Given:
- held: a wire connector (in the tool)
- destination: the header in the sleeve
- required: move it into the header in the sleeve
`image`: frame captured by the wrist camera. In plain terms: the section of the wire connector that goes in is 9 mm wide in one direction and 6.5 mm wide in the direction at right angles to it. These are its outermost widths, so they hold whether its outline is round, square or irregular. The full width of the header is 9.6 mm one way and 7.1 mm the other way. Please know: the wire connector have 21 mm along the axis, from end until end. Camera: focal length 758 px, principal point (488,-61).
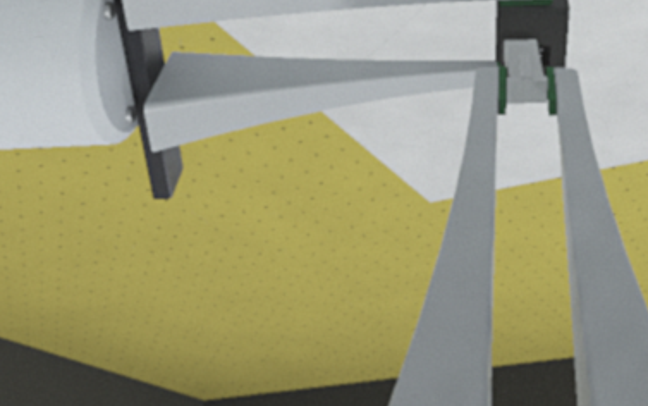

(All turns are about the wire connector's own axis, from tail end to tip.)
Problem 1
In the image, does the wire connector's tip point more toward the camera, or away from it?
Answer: Away
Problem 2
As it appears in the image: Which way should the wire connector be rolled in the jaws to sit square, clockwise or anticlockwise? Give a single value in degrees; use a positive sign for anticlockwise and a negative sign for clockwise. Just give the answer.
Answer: 0
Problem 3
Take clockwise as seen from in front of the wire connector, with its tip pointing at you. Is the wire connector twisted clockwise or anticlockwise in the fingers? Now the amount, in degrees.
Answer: 0°
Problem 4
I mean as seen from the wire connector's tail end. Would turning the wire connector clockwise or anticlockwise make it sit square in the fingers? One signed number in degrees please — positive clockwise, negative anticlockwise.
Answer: 0
